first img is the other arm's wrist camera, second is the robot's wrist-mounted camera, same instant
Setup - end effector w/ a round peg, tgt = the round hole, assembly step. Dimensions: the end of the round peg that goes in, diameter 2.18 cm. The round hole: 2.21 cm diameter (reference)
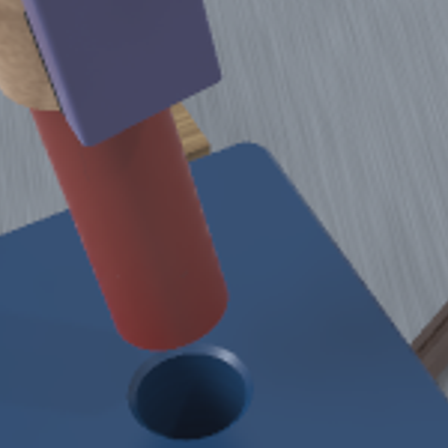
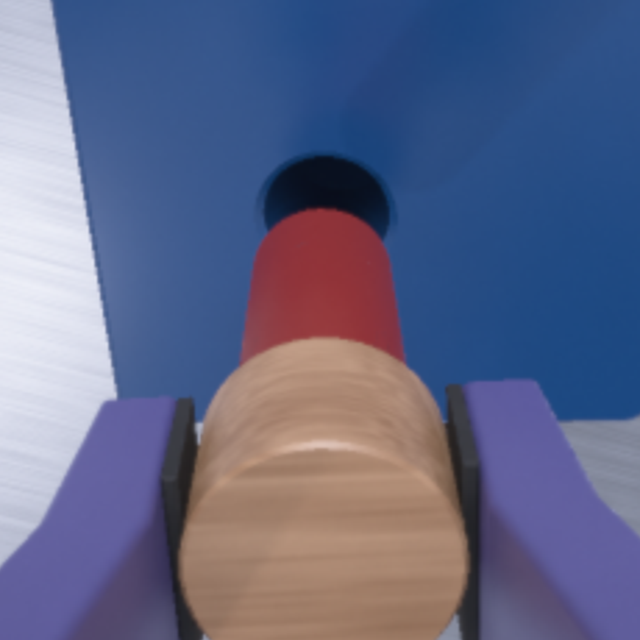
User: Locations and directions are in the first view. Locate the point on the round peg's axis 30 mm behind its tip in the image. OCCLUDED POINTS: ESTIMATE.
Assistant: [127, 183]
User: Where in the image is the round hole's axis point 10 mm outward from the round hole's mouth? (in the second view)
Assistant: [321, 244]
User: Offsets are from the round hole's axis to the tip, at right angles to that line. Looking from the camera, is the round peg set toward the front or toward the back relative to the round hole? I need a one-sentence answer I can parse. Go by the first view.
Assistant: It is set toward the back.
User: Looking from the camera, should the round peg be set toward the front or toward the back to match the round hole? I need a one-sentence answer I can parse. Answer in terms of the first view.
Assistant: It should be set toward the front.
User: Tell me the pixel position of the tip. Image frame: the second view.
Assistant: [322, 275]
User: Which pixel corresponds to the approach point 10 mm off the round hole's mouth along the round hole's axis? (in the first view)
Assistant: [185, 357]
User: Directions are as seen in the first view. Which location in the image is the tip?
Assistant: [171, 306]
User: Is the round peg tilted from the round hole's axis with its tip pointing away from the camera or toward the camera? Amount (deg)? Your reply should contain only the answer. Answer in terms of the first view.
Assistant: Toward, 2°
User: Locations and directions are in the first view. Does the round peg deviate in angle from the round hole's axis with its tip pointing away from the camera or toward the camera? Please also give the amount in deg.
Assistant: Toward, 2°
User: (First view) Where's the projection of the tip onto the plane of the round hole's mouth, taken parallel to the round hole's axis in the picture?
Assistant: [182, 389]
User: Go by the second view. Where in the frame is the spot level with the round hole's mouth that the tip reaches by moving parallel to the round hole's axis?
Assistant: [332, 212]
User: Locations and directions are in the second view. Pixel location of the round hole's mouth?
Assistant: [325, 218]
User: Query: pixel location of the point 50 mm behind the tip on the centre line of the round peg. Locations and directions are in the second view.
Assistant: [323, 419]
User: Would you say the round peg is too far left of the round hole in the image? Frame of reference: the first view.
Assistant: Yes
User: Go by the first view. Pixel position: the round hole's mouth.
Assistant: [190, 391]
